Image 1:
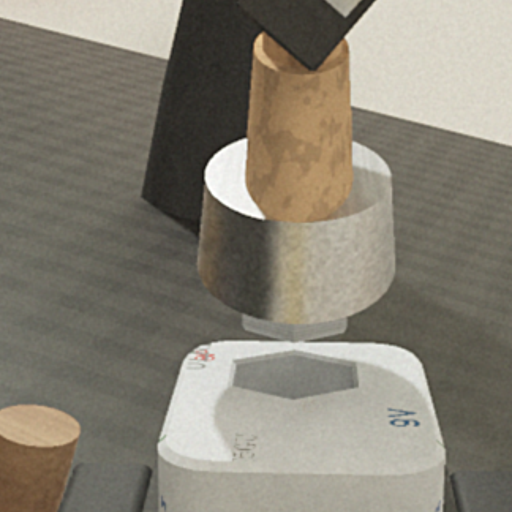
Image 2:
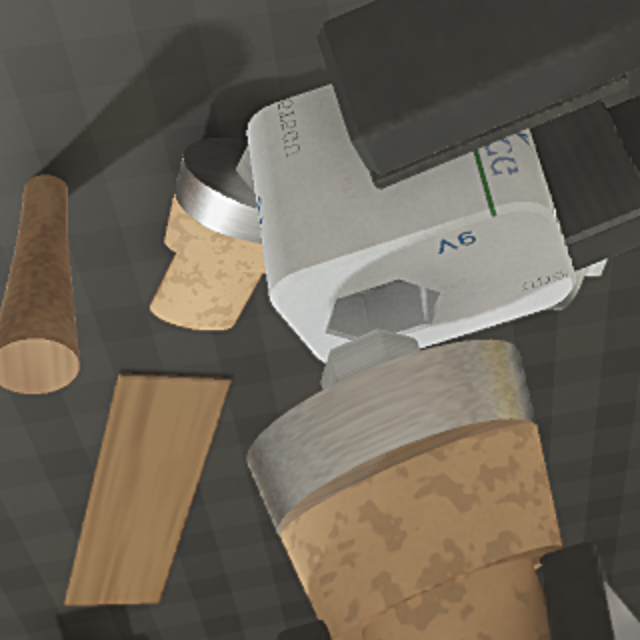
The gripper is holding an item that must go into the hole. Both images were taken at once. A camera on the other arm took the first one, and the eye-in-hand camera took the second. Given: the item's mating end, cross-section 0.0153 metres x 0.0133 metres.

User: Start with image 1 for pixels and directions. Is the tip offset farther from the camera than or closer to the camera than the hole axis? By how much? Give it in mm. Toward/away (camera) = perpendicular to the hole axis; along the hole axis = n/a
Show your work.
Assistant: Image 1: tip at x=294, y=319, hole at x=293, y=373
Image 2: tip at x=367, y=357, hole at x=384, y=313
Let g be the gap along the axis, d the offset away from image 1's camera, and s the offset to the right in image 1
s ≈ 0.0 mm
In image 1 it looks 6.9 mm out along the axis: 0.94 g + 0.34 d = 6.9
In image 2 it looks -3.7 mm across the axis (right is positive): -0.98 d - 0.21 s = -3.7
Solving: g = 6.0 mm, d = 3.8 mm
Final answer: Farther, 3.8 mm
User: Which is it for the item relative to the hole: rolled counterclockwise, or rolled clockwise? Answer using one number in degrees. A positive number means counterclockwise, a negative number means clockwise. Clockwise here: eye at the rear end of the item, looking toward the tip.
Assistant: 0
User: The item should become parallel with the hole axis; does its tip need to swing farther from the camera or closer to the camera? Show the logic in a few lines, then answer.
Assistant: If it were straight, the item would be seen about 73° from end-on
It's seen about 66° from end-on
Its rear end leans 73 - 66 = 7° closer to the camera, so its tip points farther from the camera
Final answer: Closer
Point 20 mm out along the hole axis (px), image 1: x=295, y=221
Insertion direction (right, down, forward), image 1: [-0.01, 0.98, 0.19]
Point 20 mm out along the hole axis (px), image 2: x=409, y=438
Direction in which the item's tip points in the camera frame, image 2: [-0.31, -0.74, 0.60]
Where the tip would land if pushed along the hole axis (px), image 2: x=360, y=321
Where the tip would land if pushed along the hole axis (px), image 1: x=294, y=363
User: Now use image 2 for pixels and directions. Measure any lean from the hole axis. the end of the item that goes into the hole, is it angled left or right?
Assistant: left
